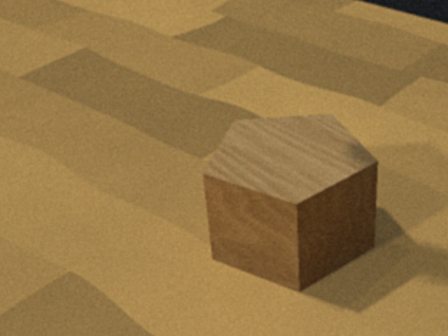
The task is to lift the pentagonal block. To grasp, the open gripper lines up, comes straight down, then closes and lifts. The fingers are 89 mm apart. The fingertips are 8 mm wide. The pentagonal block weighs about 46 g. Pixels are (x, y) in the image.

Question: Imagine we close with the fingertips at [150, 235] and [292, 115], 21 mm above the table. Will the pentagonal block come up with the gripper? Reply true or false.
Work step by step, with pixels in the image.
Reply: Way in: clear.
The fingers overlap it by 15 mm from their tips.
They only catch its edge, so the first finger pushes it aside.
Answer: false
